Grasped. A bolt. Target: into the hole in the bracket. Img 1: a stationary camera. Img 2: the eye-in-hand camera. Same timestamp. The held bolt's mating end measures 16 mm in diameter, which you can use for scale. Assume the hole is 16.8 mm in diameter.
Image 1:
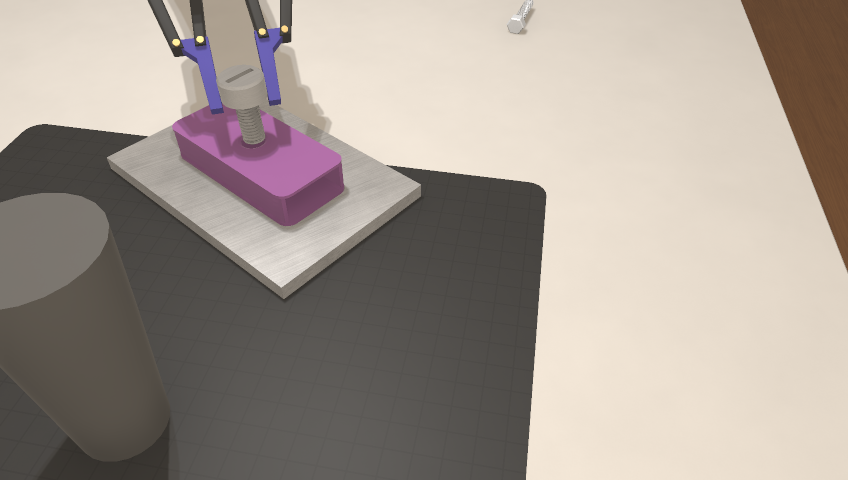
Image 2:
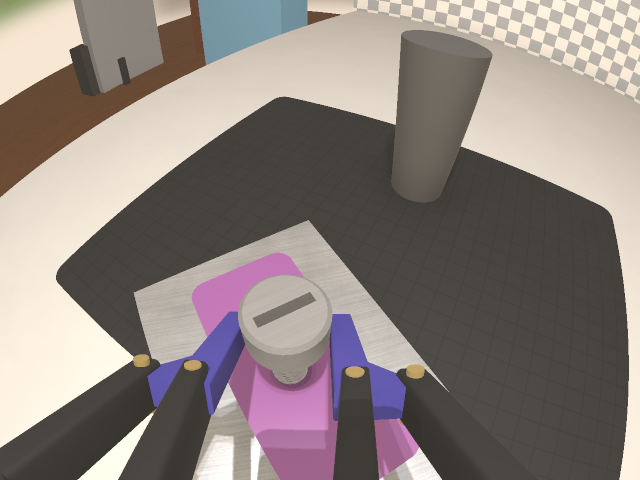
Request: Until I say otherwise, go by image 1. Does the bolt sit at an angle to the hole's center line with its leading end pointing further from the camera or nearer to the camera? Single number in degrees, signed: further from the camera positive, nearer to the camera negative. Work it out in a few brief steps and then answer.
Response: If it were straight, the bolt would be seen about 56° from end-on
It's seen about 55° from end-on
Its upper end leans 56 - 55 = 1° nearer to the camera, so its leading end points further from the camera
Final answer: 1
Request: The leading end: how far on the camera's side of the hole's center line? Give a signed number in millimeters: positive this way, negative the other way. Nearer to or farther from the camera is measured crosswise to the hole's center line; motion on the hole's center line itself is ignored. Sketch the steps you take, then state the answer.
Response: Image 1: leading end at (254, 138), hole at (253, 139)
Image 2: leading end at (290, 368), hole at (292, 369)
Let g be the gap along the axis, d the offset away from image 1's camera, and s the offset to the right in image 1
s ≈ 1.1 mm
In image 1 it looks 1.1 mm out along the axis: 0.83 g + 0.56 d = 1.1
In image 2 it looks 0.6 mm out along the axis: 0.37 g - 0.91 d + 0.17 s = 0.6
Solving: g = 1.3 mm, d = 0.1 mm
Final answer: -0.1
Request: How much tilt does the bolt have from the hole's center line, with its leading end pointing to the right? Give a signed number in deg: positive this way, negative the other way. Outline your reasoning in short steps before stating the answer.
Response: Leading end at (254, 138)
30 mm back along its center line: (245, 101)
If it were straight, that would be at (246, 101)
The difference has a component of 0.9 px to the left
At about 1.53 px/mm, that's 0.9 / 1.53 = 0.6 mm
Its upper end leans asin(0.6 / 30) = 1° that way, so its leading end points to the right
Final answer: 1
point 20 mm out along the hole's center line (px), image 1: (247, 115)
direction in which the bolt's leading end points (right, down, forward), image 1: [0.01, 0.71, 0.71]
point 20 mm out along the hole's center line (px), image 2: (290, 351)
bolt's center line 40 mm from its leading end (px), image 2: (286, 324)
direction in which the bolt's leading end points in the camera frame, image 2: [-0.04, 0.68, 0.73]
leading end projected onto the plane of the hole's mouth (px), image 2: (290, 369)
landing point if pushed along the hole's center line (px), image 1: (254, 139)
